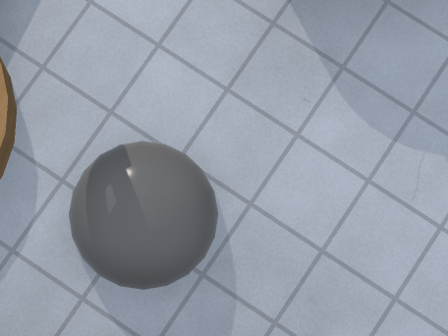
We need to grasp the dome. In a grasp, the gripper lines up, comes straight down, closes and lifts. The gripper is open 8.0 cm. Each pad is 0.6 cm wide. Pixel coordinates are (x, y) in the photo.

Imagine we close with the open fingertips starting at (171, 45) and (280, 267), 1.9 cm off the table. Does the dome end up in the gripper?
No
